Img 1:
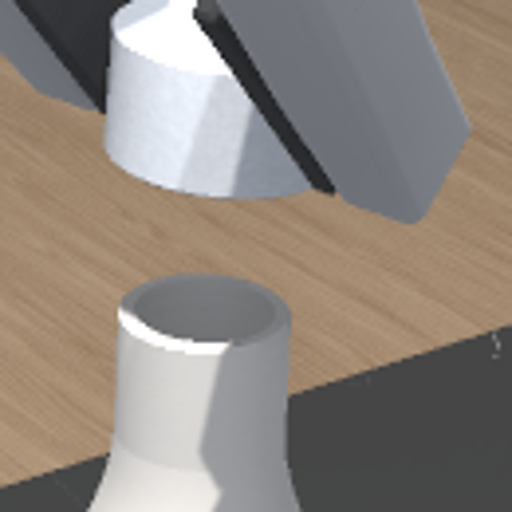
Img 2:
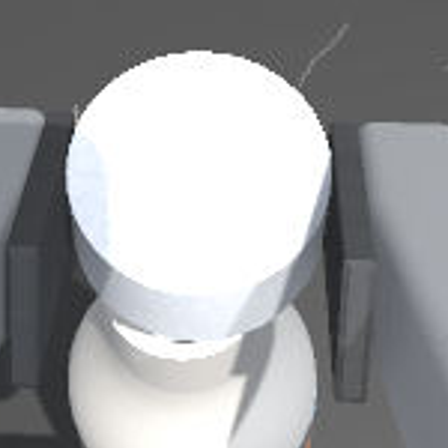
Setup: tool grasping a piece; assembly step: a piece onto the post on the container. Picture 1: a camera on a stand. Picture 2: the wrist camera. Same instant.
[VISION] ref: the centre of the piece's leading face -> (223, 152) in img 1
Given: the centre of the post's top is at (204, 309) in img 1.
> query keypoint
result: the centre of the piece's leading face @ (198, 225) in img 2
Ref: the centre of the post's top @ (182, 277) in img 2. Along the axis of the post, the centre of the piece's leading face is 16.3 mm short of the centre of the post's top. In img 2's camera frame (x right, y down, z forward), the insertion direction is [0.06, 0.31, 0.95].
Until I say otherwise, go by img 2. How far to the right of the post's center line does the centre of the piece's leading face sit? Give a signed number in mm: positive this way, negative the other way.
1.7
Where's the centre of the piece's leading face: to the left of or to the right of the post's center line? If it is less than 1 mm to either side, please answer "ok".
Right
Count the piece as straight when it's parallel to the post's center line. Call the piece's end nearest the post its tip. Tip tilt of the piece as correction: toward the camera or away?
As correction, the tip should be tilted 2° away from the camera.
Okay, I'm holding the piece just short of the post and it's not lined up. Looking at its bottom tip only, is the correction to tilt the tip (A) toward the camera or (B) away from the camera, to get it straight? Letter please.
B
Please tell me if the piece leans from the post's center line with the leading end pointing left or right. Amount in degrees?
1° left
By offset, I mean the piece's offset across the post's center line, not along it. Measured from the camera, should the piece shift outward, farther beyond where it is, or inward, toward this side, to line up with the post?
Outward
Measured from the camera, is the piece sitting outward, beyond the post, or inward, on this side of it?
Inward
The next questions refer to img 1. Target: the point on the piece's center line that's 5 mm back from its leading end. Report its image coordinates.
(227, 99)
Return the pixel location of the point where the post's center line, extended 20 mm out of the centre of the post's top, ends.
(213, 106)
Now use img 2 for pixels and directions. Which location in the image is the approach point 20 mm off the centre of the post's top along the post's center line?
(176, 200)
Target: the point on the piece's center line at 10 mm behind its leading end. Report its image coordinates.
(198, 178)
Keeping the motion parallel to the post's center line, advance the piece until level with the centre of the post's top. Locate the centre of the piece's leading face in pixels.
(202, 286)
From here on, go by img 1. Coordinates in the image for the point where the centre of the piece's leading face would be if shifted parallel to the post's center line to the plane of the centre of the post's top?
(215, 318)
